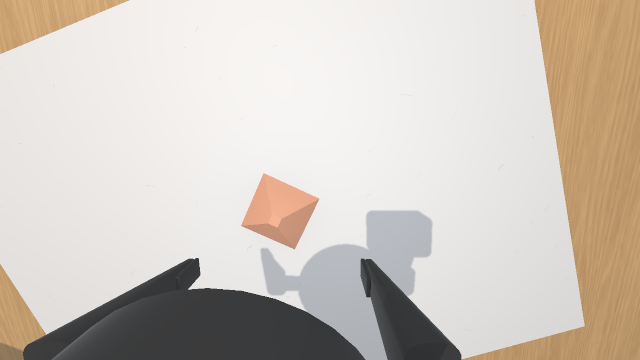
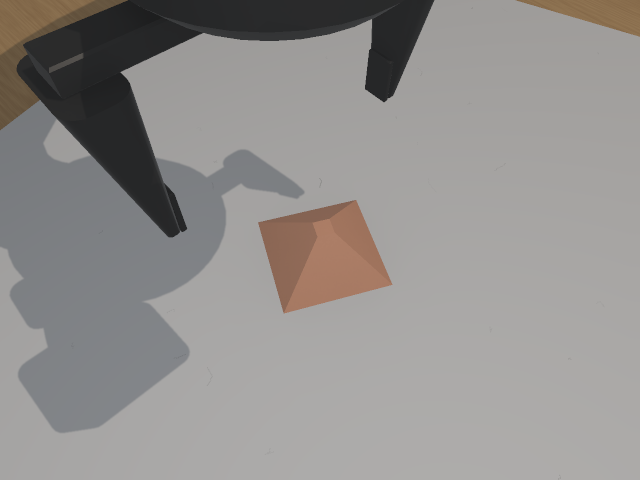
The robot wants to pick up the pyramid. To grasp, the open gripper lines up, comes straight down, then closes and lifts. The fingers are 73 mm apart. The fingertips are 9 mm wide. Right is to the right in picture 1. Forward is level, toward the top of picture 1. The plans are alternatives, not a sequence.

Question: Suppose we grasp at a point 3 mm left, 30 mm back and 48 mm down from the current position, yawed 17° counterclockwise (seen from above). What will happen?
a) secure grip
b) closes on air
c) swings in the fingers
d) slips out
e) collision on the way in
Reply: b

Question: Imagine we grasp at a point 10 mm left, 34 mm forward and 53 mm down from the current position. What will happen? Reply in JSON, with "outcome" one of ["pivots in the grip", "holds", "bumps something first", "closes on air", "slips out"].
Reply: {"outcome": "closes on air"}

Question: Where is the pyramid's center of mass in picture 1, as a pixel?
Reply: [278, 214]

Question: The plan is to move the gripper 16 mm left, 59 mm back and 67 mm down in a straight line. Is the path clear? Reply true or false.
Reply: false

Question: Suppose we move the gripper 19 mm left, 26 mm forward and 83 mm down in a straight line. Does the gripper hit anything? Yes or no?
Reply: Yes
